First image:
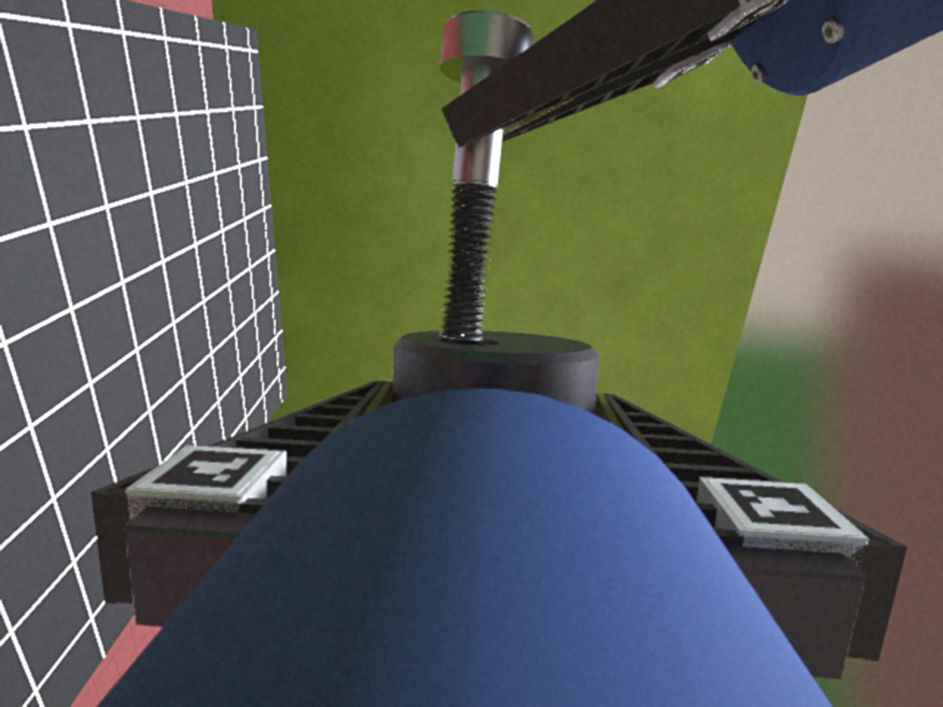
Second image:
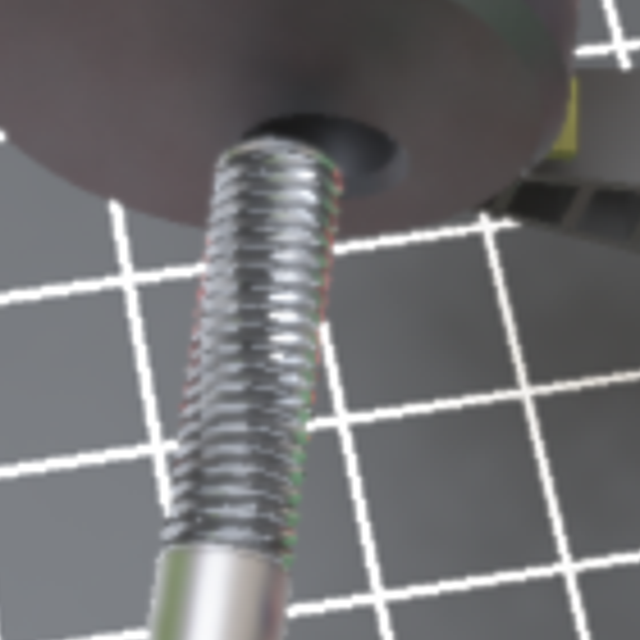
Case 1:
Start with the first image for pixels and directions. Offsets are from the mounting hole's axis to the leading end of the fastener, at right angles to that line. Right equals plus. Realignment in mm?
2.4 mm
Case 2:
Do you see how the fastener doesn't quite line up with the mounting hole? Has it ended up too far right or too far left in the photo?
It's ended up too far left.
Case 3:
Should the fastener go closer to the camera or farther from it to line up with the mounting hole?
Closer
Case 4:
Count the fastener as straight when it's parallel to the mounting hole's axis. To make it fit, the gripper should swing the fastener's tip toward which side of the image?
Right
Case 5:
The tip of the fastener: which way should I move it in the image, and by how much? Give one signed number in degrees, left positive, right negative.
-3°
